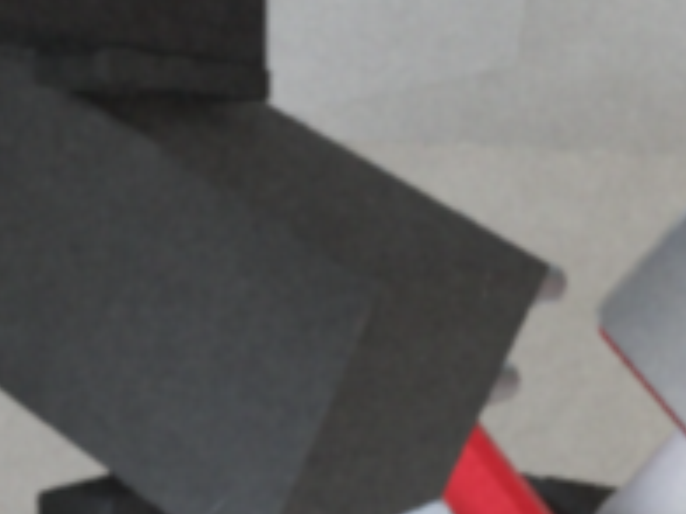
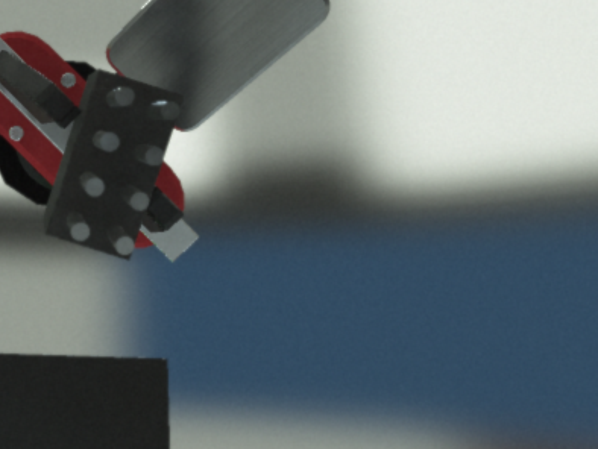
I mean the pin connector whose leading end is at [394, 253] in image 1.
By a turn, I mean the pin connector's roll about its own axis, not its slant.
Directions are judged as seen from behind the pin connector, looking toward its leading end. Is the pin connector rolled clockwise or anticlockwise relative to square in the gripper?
Clockwise
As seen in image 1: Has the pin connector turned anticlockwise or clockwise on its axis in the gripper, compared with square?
Clockwise
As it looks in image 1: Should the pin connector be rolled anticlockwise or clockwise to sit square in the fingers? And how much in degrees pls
27 degrees anticlockwise
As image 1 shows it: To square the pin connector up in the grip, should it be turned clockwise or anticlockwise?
Anticlockwise
